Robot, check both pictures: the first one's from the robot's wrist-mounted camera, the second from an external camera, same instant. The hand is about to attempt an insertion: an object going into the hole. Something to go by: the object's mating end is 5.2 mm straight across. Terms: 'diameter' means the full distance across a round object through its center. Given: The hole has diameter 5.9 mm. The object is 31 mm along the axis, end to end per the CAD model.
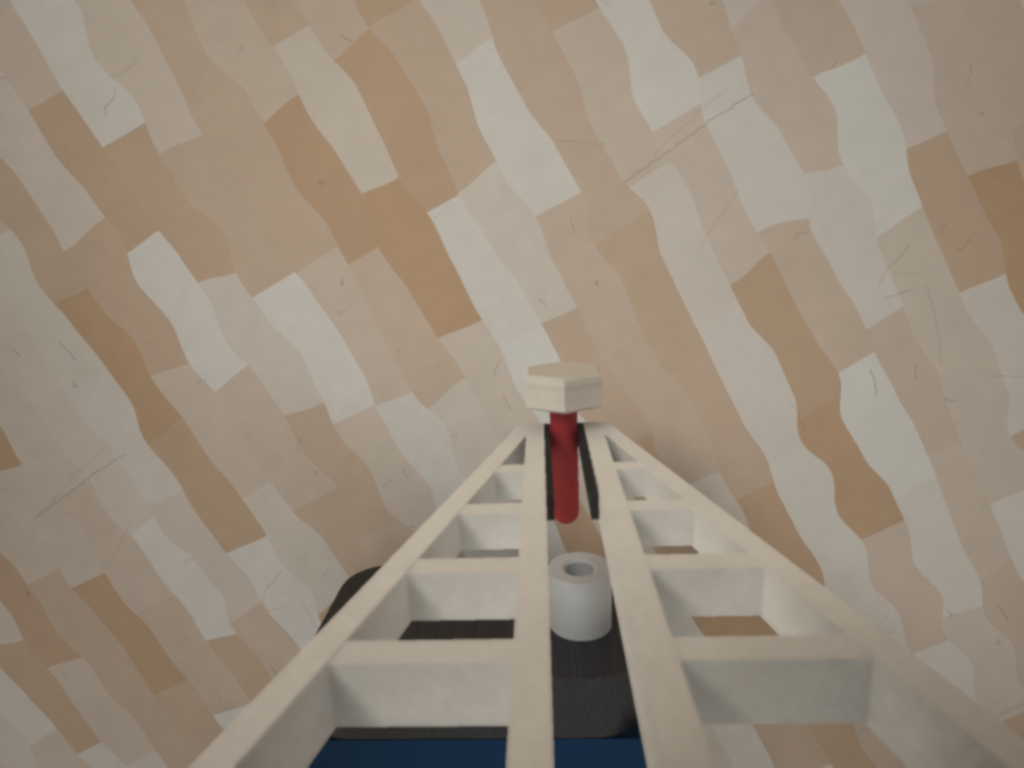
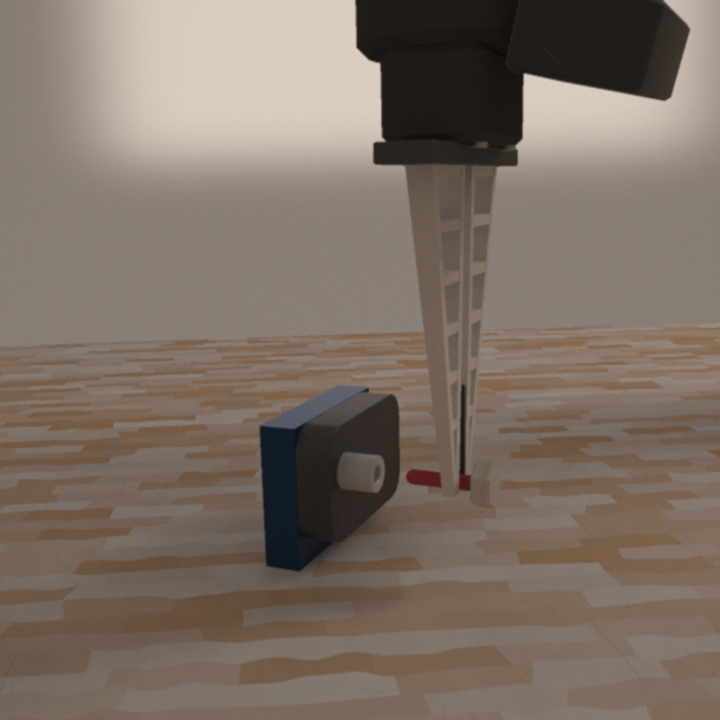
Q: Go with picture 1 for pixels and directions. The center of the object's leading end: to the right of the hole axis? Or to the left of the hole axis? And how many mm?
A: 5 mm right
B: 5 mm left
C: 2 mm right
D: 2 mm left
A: D
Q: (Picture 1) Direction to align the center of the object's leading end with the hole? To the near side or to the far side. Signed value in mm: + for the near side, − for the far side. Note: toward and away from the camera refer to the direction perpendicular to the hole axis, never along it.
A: 0
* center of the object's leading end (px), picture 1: (566, 522)
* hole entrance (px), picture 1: (579, 567)
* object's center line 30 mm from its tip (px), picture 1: (562, 373)
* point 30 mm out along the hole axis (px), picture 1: (576, 423)
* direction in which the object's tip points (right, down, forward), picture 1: [0.04, 0.97, 0.23]
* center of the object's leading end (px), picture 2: (406, 476)
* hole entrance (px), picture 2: (377, 474)
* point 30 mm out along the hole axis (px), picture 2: (462, 483)
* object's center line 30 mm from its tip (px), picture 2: (492, 485)
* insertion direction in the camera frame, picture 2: [-0.92, -0.06, 0.38]
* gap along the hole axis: 10 mm
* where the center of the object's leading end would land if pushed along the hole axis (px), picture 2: (380, 473)
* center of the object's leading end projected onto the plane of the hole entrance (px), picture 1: (567, 566)
